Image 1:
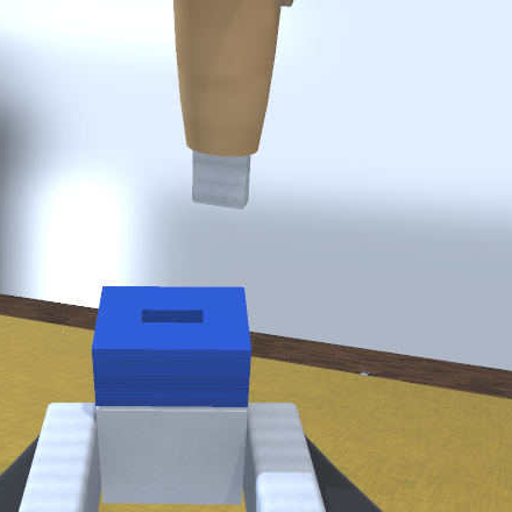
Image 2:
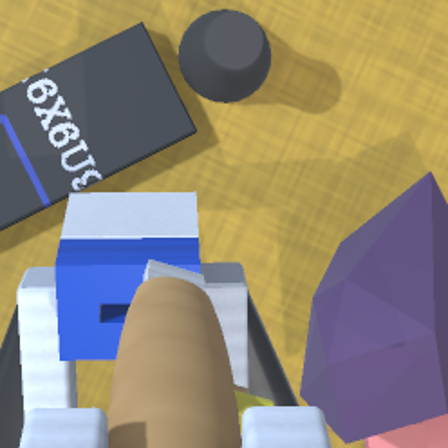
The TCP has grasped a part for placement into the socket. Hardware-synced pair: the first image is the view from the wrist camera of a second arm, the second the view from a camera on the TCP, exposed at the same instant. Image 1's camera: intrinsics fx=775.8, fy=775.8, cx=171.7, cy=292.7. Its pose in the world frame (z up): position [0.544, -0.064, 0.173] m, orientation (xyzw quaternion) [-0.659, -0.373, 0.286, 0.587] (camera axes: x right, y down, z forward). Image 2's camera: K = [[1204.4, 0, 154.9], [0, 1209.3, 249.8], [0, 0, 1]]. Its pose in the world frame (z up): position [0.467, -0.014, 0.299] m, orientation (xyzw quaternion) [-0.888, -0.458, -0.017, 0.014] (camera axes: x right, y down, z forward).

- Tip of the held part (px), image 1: [220, 202]
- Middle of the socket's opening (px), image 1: [172, 316]
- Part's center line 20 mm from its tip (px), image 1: [225, 24]
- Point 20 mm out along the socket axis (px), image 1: [171, 147]
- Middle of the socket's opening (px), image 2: [128, 313]
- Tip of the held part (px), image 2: [174, 274]
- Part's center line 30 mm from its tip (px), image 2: [174, 421]
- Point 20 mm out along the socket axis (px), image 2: [122, 401]
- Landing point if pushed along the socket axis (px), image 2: [173, 239]
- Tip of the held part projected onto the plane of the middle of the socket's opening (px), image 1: [217, 273]
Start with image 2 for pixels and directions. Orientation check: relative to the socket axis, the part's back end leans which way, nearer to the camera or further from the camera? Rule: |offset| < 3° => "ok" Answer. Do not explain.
ok
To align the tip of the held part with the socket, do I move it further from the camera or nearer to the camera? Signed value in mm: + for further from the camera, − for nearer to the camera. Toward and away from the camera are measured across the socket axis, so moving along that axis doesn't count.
10
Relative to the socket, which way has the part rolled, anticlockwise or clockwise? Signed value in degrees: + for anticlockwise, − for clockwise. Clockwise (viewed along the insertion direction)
-18
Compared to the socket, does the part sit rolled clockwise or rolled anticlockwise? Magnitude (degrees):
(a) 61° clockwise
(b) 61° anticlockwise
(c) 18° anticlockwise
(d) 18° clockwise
d
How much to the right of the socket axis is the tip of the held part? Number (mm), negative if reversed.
5
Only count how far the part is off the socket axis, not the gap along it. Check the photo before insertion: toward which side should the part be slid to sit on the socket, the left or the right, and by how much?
The left, 5 mm
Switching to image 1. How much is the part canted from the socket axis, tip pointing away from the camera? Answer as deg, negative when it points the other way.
0
